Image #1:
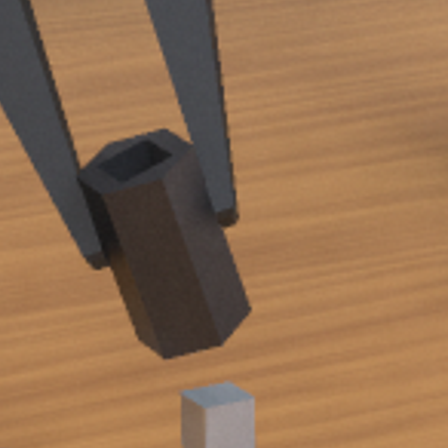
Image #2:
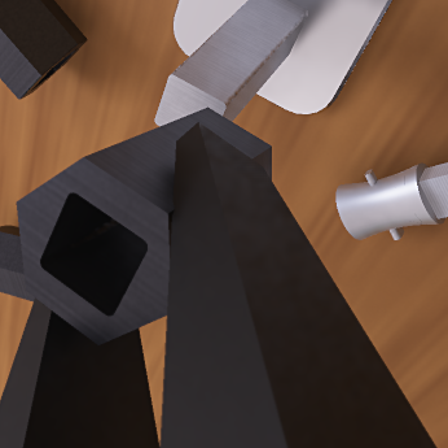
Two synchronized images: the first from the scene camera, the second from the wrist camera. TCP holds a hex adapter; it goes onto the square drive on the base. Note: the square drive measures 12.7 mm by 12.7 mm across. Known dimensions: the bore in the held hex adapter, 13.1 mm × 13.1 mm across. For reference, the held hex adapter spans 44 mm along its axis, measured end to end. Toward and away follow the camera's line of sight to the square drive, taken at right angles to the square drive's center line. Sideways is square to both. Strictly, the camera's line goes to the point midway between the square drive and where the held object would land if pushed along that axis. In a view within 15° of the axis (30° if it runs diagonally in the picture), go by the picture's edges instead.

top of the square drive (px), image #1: (217, 394)
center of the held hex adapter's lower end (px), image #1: (195, 326)
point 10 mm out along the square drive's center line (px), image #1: (216, 351)
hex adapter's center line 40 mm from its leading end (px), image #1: (139, 174)
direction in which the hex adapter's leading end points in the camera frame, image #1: [0.28, 0.81, 0.52]
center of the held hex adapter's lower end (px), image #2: (210, 180)
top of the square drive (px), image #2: (188, 114)
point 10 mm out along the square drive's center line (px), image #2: (164, 139)
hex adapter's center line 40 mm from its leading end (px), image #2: (104, 247)
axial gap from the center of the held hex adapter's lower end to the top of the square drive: 13 mm
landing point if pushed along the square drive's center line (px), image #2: (238, 145)
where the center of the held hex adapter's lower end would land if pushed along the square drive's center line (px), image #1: (196, 379)
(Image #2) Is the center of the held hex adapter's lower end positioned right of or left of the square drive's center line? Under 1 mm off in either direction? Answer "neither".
right
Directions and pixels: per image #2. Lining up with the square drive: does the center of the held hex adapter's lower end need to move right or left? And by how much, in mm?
left, 11 mm
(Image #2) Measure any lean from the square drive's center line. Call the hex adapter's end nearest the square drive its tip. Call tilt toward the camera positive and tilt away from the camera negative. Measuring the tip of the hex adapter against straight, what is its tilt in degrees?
-18°
